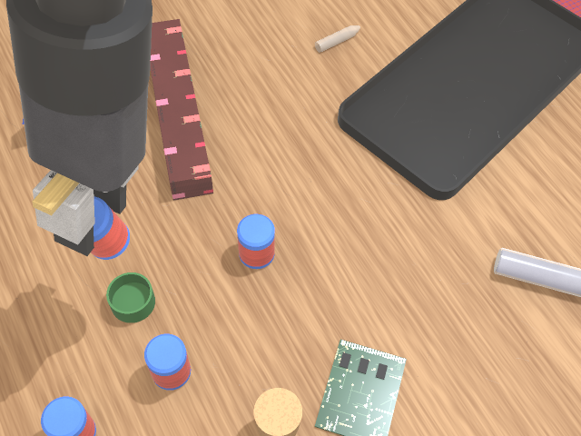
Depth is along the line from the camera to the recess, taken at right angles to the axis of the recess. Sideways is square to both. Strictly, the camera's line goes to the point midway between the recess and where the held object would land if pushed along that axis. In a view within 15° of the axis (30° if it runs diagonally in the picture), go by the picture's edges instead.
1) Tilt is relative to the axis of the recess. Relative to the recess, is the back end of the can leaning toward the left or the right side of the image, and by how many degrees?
Toward the left side, 12 degrees
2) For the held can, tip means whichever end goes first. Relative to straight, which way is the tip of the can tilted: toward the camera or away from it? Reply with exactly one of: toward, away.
away
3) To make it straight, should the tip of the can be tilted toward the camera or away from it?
The tip should be tilted 3° toward the camera.
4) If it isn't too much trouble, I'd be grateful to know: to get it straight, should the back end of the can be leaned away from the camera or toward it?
Away
